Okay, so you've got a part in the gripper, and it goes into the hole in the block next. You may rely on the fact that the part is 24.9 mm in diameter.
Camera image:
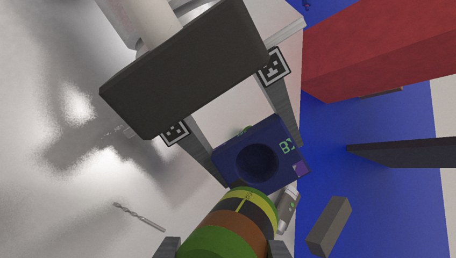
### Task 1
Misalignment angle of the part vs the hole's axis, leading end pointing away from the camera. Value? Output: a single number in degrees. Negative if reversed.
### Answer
4

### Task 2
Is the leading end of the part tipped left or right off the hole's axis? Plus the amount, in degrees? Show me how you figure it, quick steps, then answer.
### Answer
Leading end at (249, 212)
20 mm back along its center line: (232, 243)
If it were straight, that would be at (253, 246)
The difference has a component of 19.9 px left
At about 2.99 px/mm, that's 19.9 / 2.99 = 6.7 mm
Its rear end leans asin(6.7 / 20) = 20° that way, so its leading end points right
So: Right, 20°

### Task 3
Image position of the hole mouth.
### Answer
(256, 164)

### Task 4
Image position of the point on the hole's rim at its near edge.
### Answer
(252, 144)

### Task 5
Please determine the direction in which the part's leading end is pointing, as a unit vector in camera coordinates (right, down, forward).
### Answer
[0.37, -0.18, 0.91]

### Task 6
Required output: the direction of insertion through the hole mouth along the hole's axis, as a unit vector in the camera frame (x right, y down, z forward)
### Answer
[0.03, -0.20, 0.98]

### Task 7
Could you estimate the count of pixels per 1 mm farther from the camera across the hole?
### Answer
1.5

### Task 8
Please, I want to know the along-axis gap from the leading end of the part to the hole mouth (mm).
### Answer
47.4 mm

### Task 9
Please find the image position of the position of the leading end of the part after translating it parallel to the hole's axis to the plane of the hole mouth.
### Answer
(244, 170)

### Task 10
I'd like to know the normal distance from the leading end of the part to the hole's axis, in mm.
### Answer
8.3 mm
